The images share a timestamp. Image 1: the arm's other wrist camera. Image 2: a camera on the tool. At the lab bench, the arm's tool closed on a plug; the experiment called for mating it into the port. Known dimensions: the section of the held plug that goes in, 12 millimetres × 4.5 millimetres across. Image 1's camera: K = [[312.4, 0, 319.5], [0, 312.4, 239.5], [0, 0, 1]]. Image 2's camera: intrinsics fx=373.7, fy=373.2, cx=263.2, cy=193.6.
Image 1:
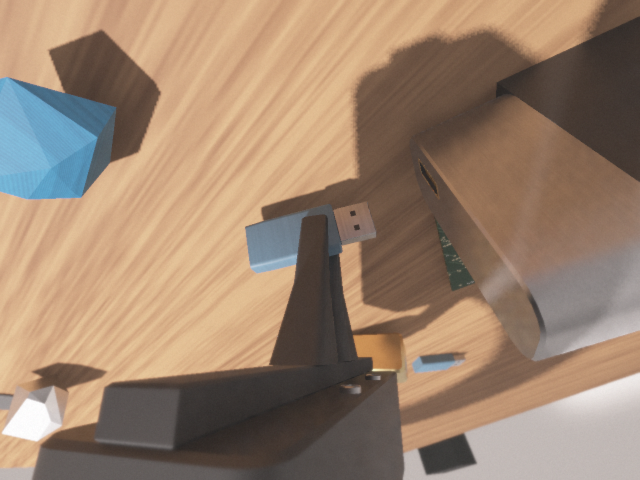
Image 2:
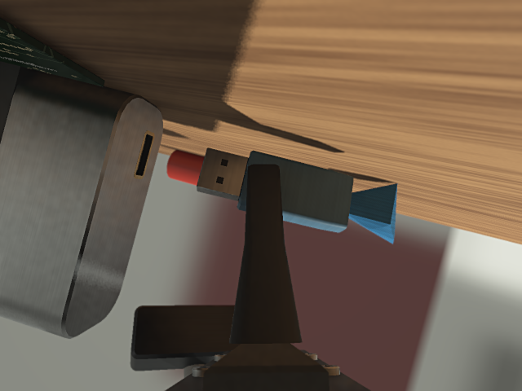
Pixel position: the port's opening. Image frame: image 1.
[428, 178]
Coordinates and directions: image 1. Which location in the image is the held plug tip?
[371, 219]
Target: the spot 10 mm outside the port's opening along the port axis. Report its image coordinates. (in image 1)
[397, 191]
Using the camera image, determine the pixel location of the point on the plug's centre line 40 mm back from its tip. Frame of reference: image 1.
[257, 248]
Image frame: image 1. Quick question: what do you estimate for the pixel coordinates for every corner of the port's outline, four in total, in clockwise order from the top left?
[419, 160], [436, 184], [438, 196], [421, 172]
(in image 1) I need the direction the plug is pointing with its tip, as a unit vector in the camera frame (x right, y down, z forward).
[0.97, -0.25, -0.06]
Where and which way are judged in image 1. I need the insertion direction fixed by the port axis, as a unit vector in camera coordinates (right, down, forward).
[0.91, -0.38, -0.18]
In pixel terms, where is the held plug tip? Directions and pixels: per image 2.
[201, 169]
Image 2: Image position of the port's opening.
[144, 155]
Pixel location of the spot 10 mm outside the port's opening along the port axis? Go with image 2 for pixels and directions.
[175, 163]
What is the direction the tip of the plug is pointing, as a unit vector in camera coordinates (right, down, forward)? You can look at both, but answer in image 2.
[-0.97, -0.24, -0.09]
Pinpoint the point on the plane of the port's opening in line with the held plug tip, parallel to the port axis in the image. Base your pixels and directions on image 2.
[133, 150]
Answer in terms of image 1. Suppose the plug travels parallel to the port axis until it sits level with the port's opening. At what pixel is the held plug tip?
[431, 194]
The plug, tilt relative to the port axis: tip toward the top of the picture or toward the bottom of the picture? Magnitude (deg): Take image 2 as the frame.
down, 1 degree
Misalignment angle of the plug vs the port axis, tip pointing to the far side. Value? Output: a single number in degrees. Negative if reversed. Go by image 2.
-11
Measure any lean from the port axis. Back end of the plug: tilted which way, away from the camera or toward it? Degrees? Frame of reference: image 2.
Away from the camera, 11°
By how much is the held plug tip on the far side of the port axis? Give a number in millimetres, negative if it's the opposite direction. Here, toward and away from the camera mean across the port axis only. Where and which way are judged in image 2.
-7.5
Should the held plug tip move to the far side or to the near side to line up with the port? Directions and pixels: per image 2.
far side
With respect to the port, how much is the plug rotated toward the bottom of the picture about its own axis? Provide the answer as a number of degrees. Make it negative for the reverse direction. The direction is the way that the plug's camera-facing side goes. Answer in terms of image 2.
-19
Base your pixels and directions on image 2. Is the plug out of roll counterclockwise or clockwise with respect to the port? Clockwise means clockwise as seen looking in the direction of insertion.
clockwise
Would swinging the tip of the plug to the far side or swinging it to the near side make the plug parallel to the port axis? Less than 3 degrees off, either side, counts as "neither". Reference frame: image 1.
near side
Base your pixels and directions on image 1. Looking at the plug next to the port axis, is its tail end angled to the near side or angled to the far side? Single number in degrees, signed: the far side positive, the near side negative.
-7
